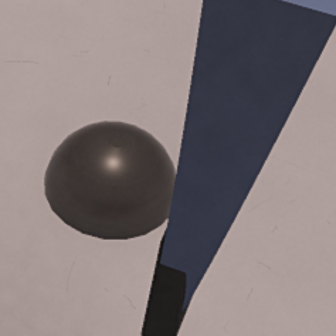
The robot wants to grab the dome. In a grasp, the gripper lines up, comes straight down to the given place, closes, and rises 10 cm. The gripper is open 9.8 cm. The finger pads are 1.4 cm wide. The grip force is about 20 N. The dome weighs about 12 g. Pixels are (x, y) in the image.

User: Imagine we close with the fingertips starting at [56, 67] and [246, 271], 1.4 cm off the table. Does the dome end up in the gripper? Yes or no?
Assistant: No
